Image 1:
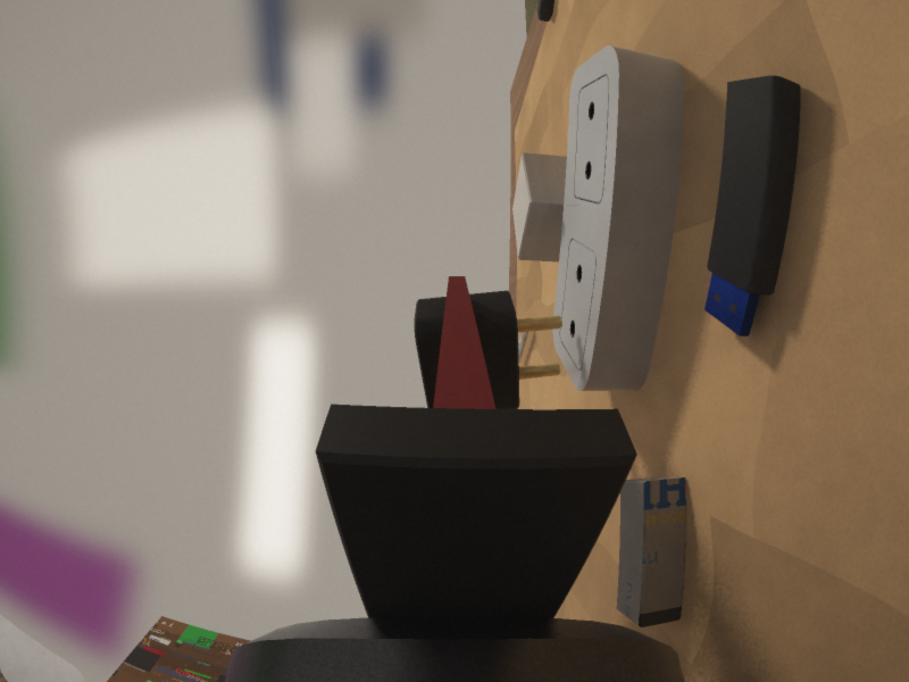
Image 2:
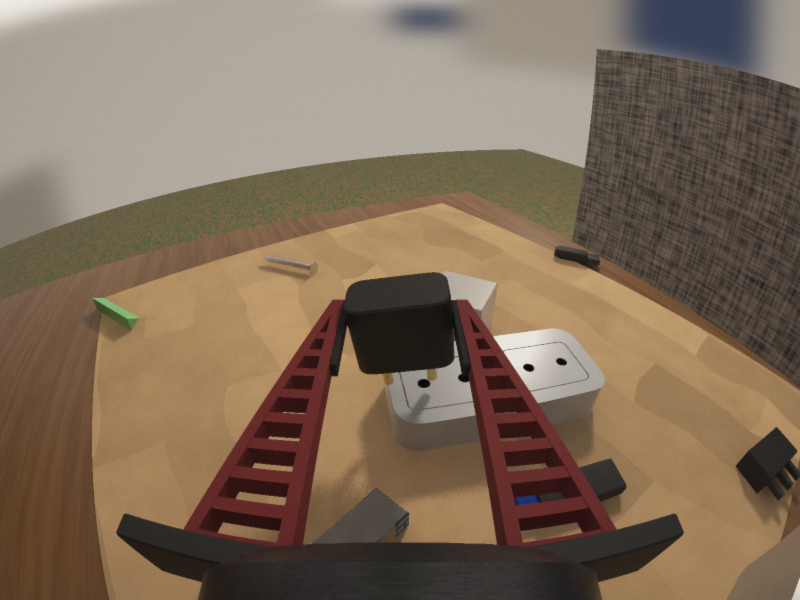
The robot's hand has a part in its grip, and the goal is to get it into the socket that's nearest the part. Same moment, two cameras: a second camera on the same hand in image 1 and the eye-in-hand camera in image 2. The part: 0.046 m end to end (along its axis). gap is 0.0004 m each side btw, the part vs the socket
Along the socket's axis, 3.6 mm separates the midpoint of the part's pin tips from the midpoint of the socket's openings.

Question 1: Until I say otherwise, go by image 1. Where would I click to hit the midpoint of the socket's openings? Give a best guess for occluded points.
(576, 301)

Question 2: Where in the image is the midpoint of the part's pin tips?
(560, 346)

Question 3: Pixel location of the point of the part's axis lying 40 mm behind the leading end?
(442, 358)

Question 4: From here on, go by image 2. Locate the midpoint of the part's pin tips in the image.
(410, 380)

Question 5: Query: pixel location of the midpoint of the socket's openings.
(444, 380)

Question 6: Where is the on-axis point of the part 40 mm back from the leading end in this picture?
(398, 305)

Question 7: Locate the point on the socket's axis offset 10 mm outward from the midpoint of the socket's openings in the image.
(446, 364)

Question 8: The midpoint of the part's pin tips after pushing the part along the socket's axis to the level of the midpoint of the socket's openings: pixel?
(410, 386)

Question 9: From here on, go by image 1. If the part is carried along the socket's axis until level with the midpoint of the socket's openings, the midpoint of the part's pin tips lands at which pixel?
(570, 346)

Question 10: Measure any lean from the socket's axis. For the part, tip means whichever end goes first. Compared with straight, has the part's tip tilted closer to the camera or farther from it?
Closer to the camera.

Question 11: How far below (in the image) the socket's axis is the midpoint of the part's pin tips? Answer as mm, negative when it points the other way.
14.9

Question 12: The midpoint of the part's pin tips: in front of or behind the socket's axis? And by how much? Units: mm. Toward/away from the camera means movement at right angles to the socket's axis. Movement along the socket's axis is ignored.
behind, 4.8 mm

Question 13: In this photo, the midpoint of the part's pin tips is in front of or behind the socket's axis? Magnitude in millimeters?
behind, 4.8 mm

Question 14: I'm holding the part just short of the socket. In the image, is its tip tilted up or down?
Up

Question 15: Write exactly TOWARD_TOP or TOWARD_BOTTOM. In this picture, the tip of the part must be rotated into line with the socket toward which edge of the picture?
TOWARD_BOTTOM

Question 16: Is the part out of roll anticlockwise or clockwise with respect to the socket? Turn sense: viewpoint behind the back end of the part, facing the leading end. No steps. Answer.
clockwise
